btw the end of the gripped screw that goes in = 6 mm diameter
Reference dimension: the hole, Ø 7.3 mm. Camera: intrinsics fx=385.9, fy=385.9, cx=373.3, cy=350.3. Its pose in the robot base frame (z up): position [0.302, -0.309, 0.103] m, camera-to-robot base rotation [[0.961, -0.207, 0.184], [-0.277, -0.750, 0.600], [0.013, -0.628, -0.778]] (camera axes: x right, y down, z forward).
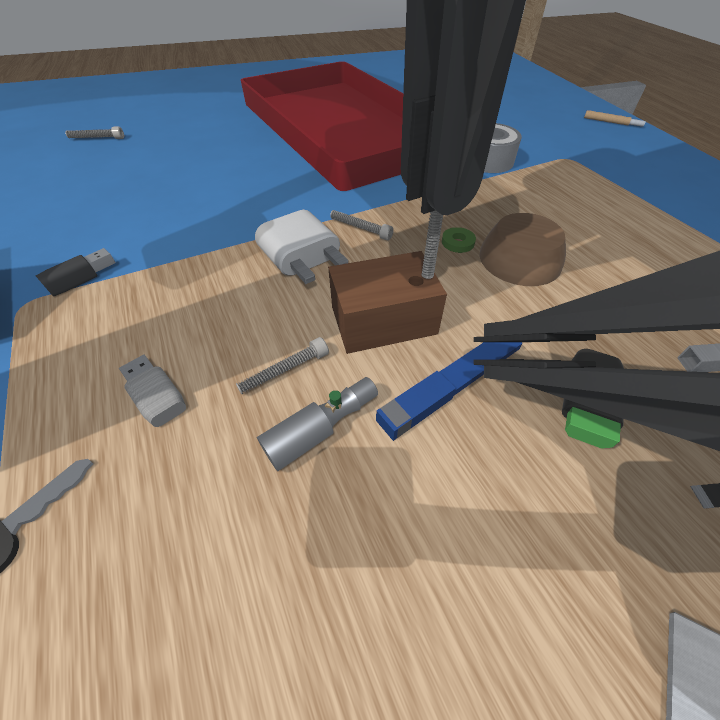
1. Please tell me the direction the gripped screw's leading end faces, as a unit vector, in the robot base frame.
[-0.08, -0.17, -0.98]

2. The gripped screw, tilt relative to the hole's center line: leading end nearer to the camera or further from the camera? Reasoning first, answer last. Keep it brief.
If it were straight, the gripped screw would be seen about 50° from end-on
It's seen about 61° from end-on
Its top leans 61 - 50 = 11° further from the camera, so its leading end points nearer to the camera
=> Nearer

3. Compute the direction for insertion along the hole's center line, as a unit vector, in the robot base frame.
[0.00, 0.00, -1.00]

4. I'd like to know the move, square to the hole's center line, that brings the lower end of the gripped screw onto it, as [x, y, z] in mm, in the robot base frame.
[-6.3, -1.3, 0.0]

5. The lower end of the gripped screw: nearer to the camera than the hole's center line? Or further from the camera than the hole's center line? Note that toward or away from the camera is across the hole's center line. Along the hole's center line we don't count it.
Further

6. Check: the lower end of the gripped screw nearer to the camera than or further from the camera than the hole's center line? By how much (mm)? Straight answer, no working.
3.9 mm further

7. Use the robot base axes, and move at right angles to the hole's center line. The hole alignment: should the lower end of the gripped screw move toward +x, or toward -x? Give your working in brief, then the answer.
Move to the right ≈ -5.1 mm, along [0.90, -0.44, 0.00]
Move further from the camera ≈ -3.9 mm, along [0.44, 0.90, 0.00]
x: -5.1 × 0.9 + -3.9 × 0.44 = -6.3 mm
=> -x

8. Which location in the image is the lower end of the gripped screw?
(427, 275)

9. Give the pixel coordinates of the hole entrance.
(416, 280)

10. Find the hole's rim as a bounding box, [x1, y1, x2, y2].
[408, 275, 423, 286]

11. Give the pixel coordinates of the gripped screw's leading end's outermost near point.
(427, 278)

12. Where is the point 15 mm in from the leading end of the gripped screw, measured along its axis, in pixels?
(431, 246)

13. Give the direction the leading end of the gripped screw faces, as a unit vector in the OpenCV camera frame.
[-0.04, 0.76, 0.65]

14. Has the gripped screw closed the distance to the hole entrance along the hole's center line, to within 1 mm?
Yes

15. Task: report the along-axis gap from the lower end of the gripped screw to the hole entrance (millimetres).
0.6

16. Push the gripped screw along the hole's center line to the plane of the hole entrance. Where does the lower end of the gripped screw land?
(427, 276)

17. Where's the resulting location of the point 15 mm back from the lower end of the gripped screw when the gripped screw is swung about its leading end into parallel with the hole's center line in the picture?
(431, 249)

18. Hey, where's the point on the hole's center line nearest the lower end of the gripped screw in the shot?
(416, 279)
